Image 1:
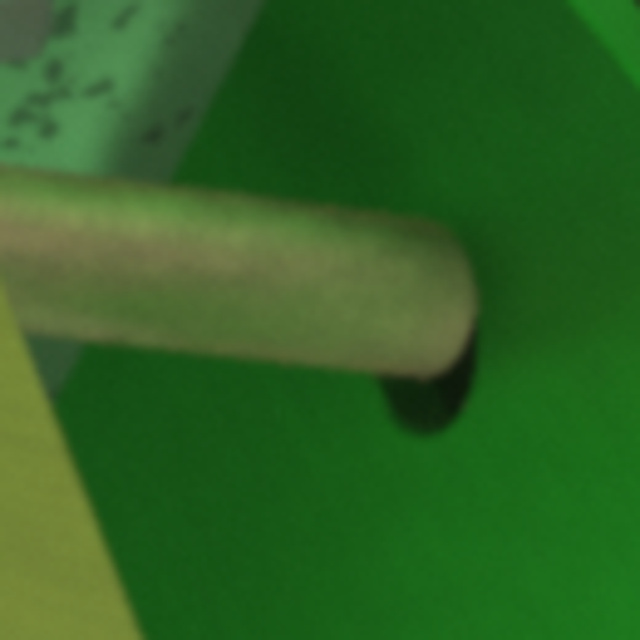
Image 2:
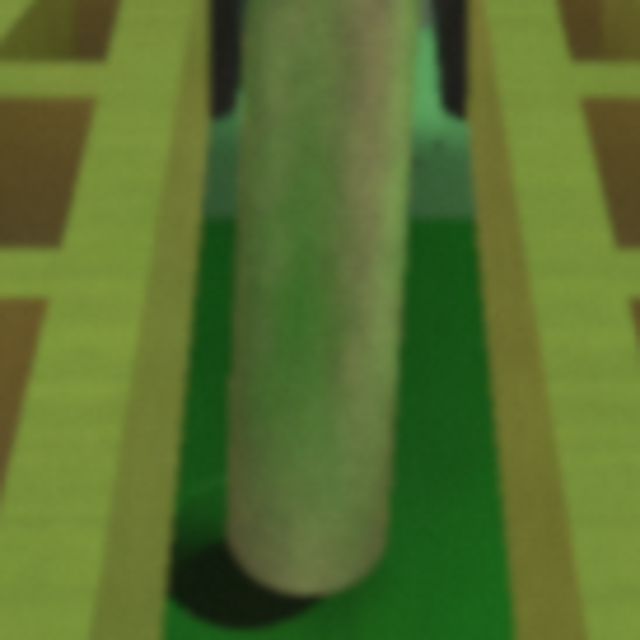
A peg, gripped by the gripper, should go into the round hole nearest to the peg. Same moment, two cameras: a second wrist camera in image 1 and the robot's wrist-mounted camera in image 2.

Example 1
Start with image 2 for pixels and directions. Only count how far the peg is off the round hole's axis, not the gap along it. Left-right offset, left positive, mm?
-3.6 mm
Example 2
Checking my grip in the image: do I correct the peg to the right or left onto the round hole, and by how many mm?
Left, 3.6 mm
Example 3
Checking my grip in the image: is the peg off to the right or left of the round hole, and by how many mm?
Right, 3.6 mm
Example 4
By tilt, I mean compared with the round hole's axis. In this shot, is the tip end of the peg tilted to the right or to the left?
It's tilted to the left.
